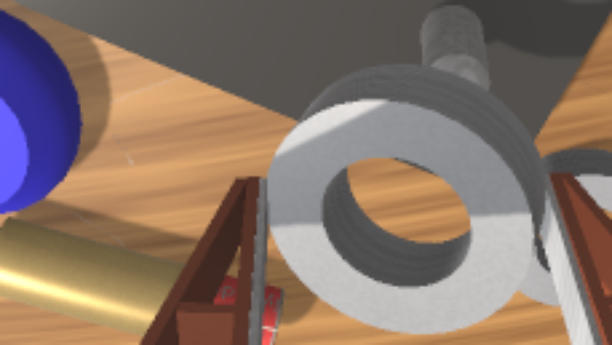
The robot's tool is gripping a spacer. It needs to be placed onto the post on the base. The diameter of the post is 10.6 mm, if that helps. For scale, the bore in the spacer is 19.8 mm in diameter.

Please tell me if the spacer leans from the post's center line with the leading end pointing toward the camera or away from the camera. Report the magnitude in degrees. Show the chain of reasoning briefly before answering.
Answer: Leading end at [417, 181]
10 mm back along its center line: [396, 221]
If it were straight, that would be at [418, 225]
The difference has a component of 3.4 px toward the camera
At about 6.29 px/mm, that's 3.4 / 6.29 = 0.5 mm
Its back end leans asin(0.5 / 10) = 3° that way, so its leading end points away from the camera
=> Away, 3 deg

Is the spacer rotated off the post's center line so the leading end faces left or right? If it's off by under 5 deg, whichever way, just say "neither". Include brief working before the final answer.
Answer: Leading end at [417, 181]
10 mm back along its center line: [396, 221]
If it were straight, that would be at [418, 225]
The difference has a component of 21.2 px left
At about 7.88 px/mm, that's 21.2 / 7.88 = 2.7 mm
Its back end leans asin(2.7 / 10) = 16° that way, so its leading end points right
=> Right

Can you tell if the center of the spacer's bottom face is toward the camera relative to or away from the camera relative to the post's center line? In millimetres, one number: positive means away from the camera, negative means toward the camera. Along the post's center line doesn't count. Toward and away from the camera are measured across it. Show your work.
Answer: Leading end at [417, 181], post at [456, 88]
Gap along the axis ≈ 27.4 mm
Pushed straight on, it lands at [415, 83]
Its miss has a component of 7.5 px toward the camera
Scale that way ≈ 5.57 px/mm
Offset = 7.5 / 5.57 = 1.3 mm
=> -1.3

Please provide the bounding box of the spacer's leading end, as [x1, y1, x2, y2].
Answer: [294, 63, 546, 288]

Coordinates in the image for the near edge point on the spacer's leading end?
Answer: [411, 63]

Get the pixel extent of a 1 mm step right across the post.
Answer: 6.4

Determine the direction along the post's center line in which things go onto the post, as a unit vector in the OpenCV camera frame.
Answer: [0.06, -0.37, 0.93]

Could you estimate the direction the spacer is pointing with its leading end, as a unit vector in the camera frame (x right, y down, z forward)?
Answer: [0.33, -0.32, 0.89]

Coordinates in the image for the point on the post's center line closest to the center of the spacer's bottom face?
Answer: [465, 187]
